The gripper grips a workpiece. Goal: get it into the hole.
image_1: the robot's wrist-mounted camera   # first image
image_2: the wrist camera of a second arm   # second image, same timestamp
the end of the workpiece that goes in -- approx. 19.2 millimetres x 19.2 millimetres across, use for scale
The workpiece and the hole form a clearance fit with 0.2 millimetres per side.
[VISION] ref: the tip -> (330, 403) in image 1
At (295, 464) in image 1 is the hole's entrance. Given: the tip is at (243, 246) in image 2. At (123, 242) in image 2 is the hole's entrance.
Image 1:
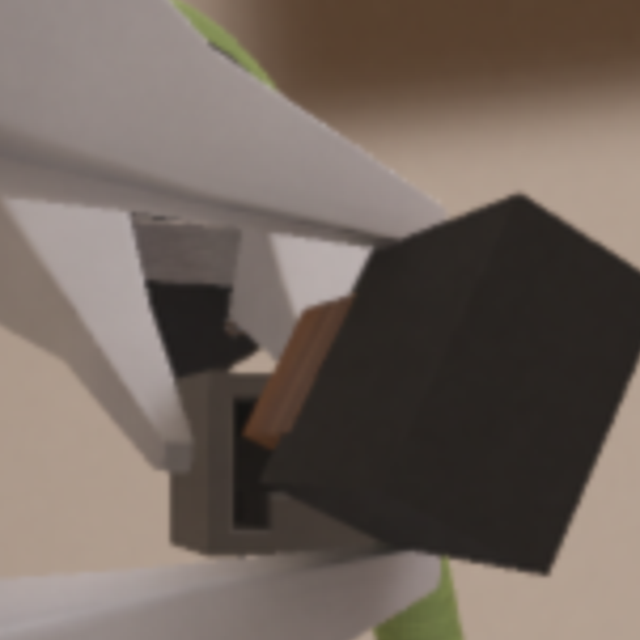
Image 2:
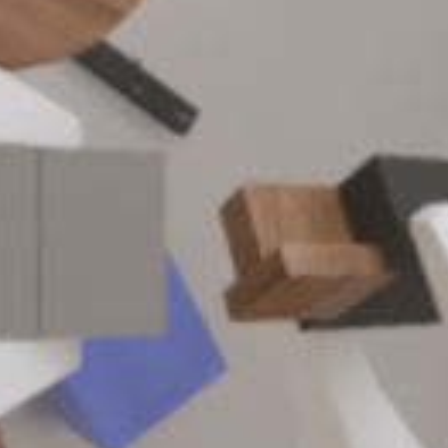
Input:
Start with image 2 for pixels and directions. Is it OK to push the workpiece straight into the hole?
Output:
Not yet. Twist the workpiece 26° counterclockwise, as seen from its tail end. Shift the workpiece 0.6 mm up in the image and 8.5 mm away from the camera. Then slide it straight in.
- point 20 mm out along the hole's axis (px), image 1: (340, 465)
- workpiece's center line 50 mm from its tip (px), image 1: (487, 388)
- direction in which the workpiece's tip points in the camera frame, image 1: [-0.48, 0.03, 0.87]
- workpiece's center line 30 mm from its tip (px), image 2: (381, 247)
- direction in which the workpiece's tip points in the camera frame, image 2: [-0.87, -0.01, -0.49]
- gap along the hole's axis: 17.4 mm
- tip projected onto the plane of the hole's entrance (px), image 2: (148, 246)
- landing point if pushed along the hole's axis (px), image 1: (292, 407)
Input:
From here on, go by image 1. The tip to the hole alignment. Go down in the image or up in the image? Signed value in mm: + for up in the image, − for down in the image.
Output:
-8.5
